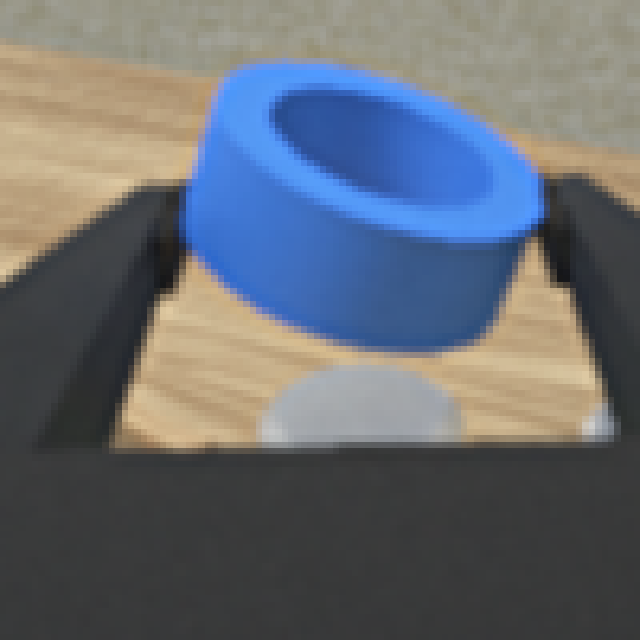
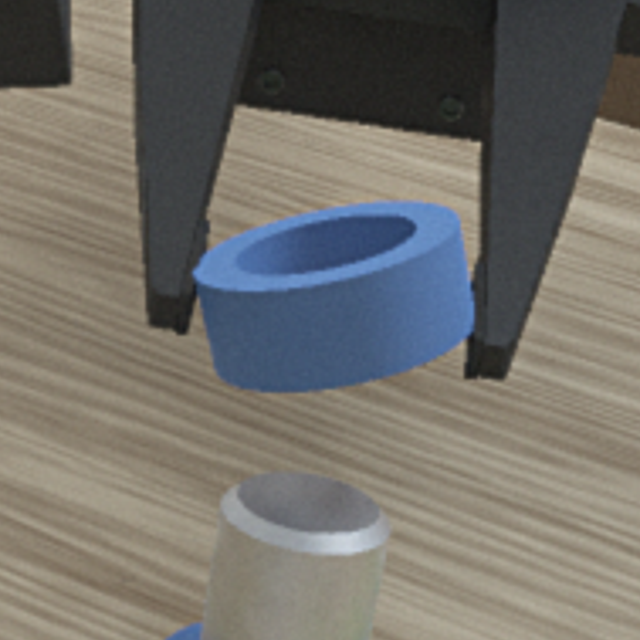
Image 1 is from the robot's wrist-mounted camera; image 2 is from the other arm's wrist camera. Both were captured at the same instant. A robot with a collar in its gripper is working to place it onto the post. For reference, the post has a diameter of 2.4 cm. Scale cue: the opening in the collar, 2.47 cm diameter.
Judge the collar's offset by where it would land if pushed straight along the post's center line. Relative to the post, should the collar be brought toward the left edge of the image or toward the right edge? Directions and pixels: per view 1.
It should be brought toward the right edge.
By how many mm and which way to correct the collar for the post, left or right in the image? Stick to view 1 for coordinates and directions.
1.3 mm right
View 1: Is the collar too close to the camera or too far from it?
Too close
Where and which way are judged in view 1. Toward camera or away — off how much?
3.8 mm toward the camera.
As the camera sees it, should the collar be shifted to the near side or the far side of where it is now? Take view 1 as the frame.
the far side
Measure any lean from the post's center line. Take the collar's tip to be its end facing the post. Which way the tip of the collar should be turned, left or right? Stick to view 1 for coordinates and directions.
It should be turned to the right.
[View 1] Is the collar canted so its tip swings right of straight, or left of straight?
Left
